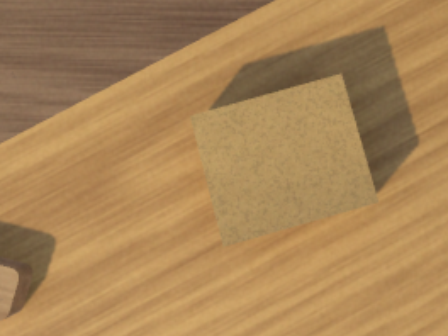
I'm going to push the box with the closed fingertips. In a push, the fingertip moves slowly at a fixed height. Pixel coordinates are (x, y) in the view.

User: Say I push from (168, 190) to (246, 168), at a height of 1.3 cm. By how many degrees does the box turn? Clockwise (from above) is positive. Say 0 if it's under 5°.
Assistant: 0
